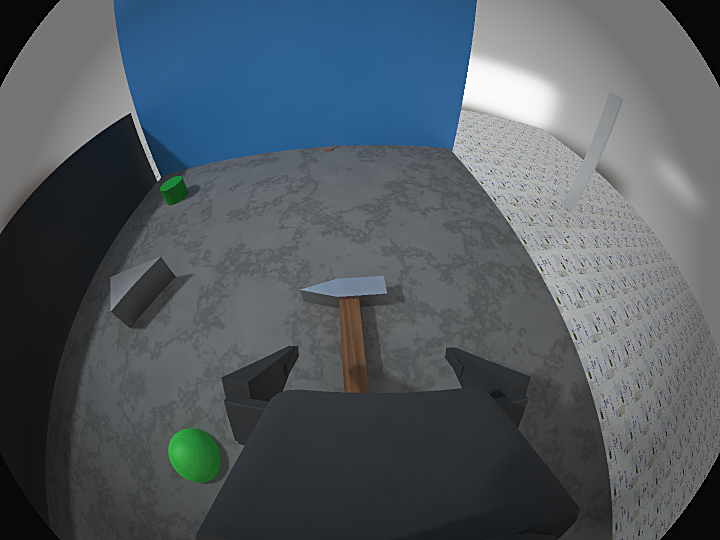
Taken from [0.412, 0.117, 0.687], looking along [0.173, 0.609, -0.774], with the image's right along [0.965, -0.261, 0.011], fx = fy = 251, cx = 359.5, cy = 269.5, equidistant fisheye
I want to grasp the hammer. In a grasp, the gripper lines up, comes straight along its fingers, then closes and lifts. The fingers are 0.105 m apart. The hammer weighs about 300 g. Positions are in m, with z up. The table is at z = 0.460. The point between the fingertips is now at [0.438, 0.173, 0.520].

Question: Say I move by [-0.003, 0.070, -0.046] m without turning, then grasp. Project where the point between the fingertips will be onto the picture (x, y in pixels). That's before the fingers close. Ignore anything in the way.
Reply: [347, 306]

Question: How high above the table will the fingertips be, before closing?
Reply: 0.014 m

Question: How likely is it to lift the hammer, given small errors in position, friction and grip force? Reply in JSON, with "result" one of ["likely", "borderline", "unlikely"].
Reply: {"result": "likely"}
